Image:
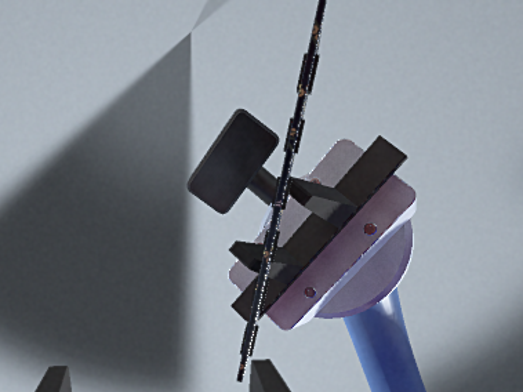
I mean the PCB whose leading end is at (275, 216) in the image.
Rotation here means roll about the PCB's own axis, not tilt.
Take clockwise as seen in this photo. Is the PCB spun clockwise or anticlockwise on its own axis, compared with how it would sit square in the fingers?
Anticlockwise
